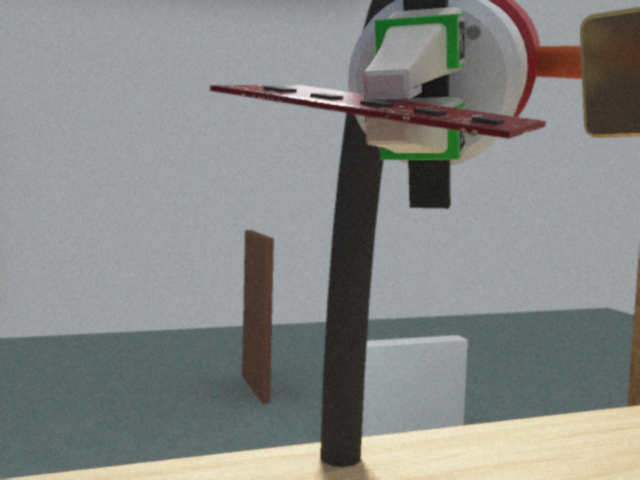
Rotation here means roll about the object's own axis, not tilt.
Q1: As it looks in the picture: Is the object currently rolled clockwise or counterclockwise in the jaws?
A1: clockwise
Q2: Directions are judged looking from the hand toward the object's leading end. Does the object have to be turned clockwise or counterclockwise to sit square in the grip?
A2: clockwise
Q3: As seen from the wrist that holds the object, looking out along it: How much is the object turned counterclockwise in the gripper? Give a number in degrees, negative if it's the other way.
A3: 9
